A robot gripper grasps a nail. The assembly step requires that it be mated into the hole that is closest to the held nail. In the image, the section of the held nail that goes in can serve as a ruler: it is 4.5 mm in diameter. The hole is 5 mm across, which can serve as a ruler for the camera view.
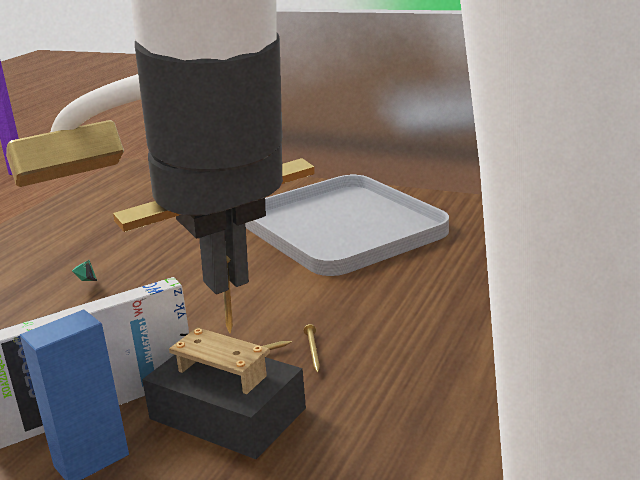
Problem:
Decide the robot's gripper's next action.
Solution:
Swing the nail's top 2.4 deg to the left and 7.3 deg away from the viewer, pivoting on its tip. Shift the nail 3 mm to the right and 8 mm toward the viewer. Then push it straight in.
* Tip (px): (229, 333)
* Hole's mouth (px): (236, 353)
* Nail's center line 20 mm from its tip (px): (228, 308)
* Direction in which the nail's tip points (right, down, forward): [0.00, 0.85, 0.53]
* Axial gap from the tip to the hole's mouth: 11 mm
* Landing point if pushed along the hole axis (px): (231, 347)
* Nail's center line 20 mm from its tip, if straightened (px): (226, 306)
